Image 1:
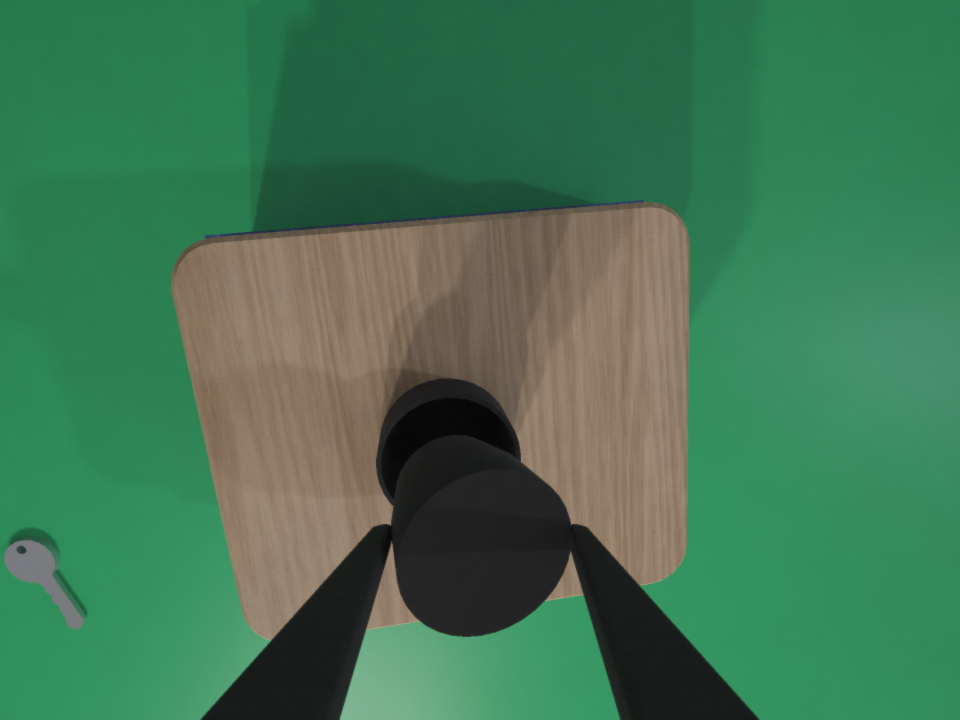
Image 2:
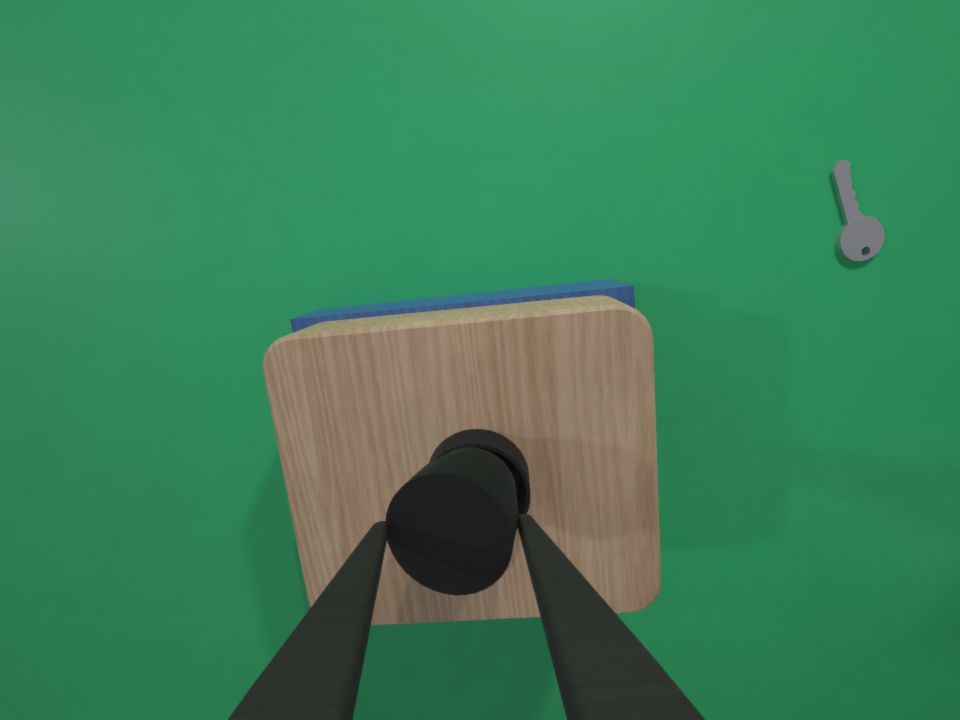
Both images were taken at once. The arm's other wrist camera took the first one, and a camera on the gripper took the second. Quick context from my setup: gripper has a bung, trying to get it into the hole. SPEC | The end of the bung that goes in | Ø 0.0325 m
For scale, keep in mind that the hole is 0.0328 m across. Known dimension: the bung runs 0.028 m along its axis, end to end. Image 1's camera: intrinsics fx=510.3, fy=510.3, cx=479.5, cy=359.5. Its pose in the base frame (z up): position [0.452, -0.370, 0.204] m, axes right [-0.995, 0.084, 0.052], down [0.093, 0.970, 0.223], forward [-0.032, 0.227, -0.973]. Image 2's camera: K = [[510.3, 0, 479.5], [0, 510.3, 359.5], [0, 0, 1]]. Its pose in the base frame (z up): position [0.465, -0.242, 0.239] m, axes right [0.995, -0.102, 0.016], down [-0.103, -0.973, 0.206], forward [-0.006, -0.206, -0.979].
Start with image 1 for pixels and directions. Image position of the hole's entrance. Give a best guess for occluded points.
(449, 462)

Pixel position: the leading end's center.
(451, 487)

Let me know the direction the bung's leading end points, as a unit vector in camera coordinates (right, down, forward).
[-0.30, -0.21, 0.93]

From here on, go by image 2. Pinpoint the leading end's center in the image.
(473, 487)

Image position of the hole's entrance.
(475, 495)

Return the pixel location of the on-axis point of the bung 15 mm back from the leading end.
(460, 510)

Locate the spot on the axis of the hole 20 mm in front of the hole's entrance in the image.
(470, 529)

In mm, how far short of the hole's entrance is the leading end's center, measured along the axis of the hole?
3.9 mm

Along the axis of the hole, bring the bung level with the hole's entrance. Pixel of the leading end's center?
(474, 481)

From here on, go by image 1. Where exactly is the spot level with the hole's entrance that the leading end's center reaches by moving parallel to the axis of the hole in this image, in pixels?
(450, 480)

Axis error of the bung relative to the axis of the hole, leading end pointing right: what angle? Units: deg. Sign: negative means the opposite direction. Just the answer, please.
-10.0

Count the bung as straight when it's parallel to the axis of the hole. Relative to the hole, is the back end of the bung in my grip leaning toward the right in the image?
Yes

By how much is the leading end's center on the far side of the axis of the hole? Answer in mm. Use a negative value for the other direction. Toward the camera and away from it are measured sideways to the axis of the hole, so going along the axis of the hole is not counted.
4.7

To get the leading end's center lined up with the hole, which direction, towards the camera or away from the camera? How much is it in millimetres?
4.7 mm towards

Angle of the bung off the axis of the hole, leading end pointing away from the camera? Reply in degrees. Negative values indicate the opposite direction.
-1.7

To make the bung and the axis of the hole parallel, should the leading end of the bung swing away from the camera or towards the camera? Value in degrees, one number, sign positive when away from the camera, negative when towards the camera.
1.7

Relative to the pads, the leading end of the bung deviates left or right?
Left

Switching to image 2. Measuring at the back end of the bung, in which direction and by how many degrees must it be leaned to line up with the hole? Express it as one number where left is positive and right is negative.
-10.1°
